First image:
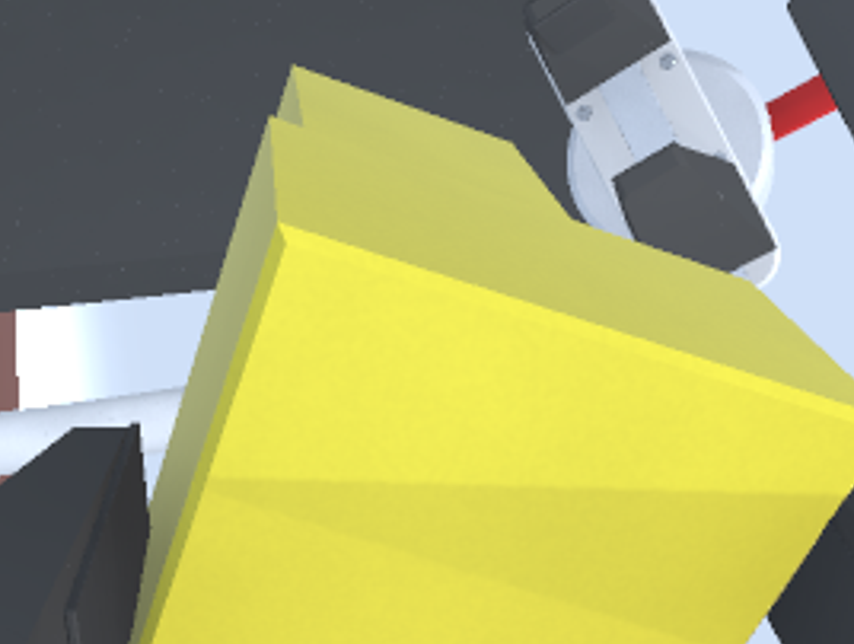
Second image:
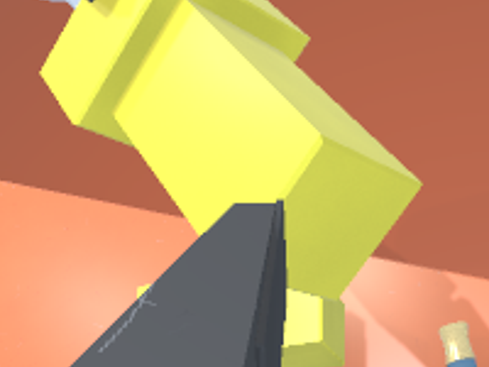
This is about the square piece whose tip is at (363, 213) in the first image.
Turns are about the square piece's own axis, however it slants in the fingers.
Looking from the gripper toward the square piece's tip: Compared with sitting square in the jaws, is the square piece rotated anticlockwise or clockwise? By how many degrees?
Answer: Clockwise, 20°
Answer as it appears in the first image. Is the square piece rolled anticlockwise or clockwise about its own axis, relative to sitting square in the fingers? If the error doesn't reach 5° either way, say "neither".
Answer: Clockwise
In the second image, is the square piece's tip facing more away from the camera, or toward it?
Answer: Toward
